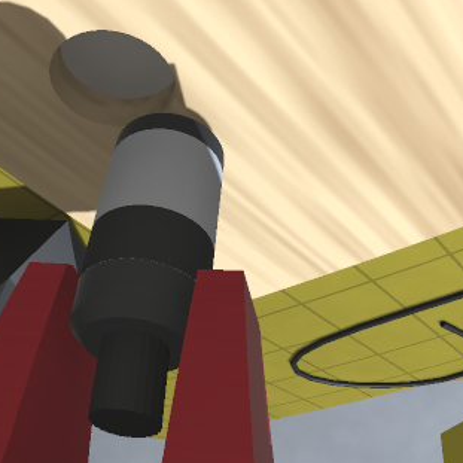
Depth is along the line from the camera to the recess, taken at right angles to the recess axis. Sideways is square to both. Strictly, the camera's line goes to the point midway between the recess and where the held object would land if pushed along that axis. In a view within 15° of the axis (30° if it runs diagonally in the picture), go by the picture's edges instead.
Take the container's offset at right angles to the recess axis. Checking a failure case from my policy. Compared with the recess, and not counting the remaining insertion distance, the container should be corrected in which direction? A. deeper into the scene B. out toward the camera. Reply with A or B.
B

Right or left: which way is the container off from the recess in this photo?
It's off to the right.

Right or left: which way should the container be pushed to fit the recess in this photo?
It should be pushed to the left.

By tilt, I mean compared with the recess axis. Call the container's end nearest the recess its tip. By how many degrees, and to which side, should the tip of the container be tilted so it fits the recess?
2.0° to the left

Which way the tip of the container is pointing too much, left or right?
It points too much to the right.

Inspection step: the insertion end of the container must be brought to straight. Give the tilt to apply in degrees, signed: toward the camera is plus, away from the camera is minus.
5.4°
